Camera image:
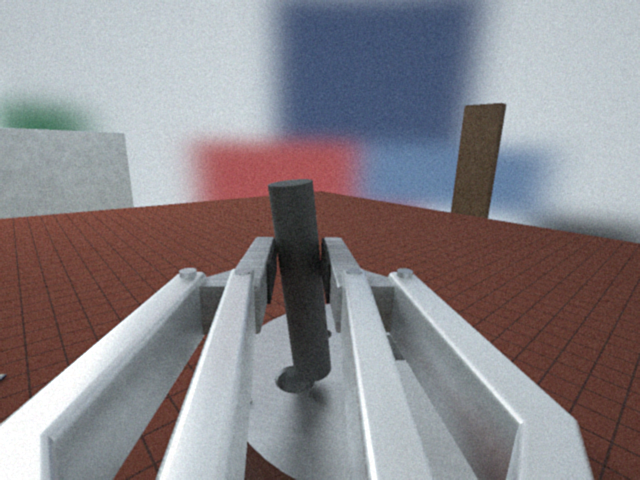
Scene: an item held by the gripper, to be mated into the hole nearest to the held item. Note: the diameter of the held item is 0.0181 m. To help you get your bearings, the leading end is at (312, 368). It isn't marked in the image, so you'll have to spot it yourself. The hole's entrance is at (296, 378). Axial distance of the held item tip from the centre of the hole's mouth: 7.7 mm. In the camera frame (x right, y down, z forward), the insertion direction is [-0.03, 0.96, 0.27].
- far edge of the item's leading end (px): (312, 356)
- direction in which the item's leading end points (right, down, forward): [0.09, 0.95, 0.31]
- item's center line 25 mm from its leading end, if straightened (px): (313, 322)
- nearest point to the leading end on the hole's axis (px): (296, 365)
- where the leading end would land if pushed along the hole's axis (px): (312, 382)
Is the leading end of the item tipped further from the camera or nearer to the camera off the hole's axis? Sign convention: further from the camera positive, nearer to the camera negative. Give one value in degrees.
2
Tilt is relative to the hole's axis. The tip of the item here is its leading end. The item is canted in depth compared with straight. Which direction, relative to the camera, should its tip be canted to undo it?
Toward the camera
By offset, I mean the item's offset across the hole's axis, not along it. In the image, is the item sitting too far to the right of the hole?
Yes
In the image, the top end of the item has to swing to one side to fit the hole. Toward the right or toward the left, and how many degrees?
Toward the right, 7°
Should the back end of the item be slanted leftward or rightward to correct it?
It should be slanted rightward.
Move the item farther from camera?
Yes
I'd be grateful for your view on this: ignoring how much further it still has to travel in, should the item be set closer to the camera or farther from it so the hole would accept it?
farther
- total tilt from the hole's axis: 7°
